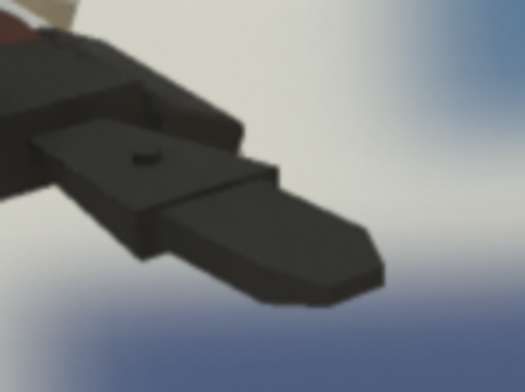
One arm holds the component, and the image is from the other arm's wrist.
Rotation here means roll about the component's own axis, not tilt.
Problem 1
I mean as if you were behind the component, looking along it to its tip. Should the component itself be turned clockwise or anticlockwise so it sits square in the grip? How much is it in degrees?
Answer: 23° anticlockwise
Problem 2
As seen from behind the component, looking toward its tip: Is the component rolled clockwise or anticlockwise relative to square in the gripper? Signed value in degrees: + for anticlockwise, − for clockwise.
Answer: -23
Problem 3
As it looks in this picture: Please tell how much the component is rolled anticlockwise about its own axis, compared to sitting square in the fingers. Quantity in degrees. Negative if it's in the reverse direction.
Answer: 23
